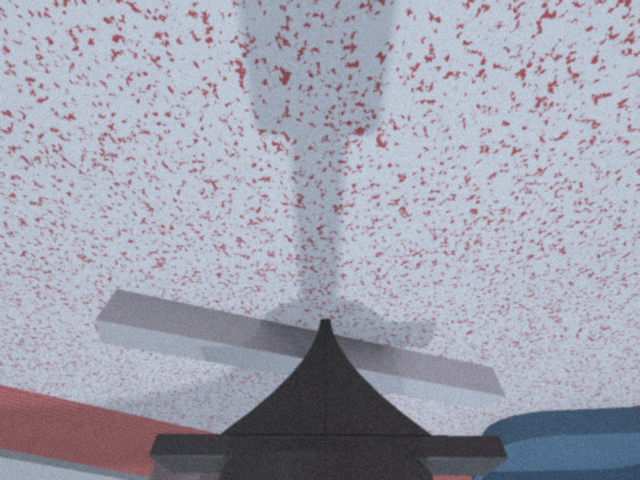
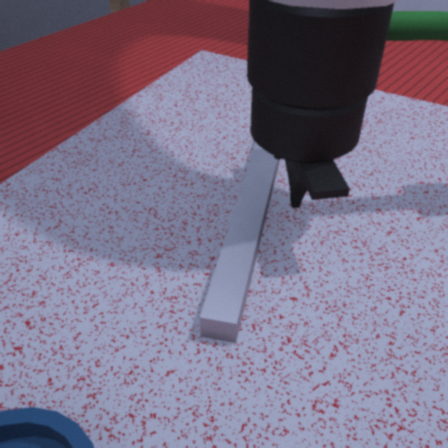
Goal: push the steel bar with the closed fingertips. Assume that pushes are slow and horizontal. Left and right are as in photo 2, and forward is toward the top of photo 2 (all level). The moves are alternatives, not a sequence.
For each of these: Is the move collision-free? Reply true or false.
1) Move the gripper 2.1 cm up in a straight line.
true
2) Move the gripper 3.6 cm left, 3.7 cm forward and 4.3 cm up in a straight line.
true
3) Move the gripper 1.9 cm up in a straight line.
true
